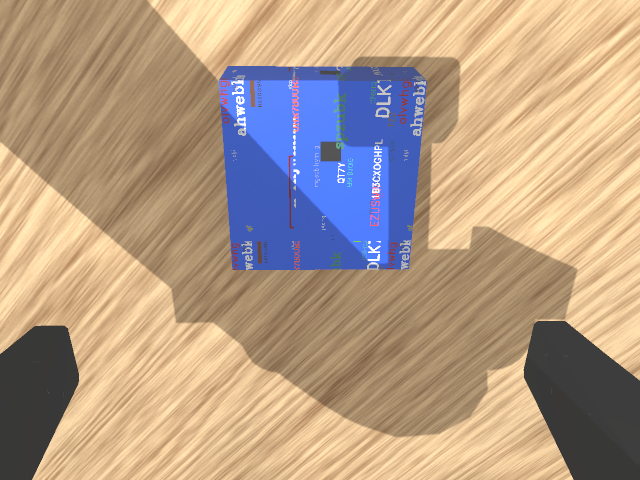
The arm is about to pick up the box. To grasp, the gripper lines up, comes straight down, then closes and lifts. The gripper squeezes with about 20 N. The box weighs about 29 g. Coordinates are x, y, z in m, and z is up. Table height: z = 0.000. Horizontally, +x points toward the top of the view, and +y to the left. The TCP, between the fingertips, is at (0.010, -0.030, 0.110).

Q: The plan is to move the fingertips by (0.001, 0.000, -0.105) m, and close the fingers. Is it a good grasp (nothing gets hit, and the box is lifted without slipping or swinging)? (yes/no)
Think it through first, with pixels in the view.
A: Open fingertips: (173, 174) and (431, 174)
Their height above the table: 0.005 m
Way in: clear.
The fingers overlap it by 0.020 m from their tips.
Width at the pads: 0.066 m
Once gripped, the pads press on it head-on.
Weight: about 29 g
Center of mass: (321, 170), 0.005 m horizontally from the middle of where it's gripped
The pads can hold that.
Answer: yes

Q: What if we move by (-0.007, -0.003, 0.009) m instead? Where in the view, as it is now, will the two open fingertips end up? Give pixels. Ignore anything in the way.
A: (80, 408) and (552, 401)
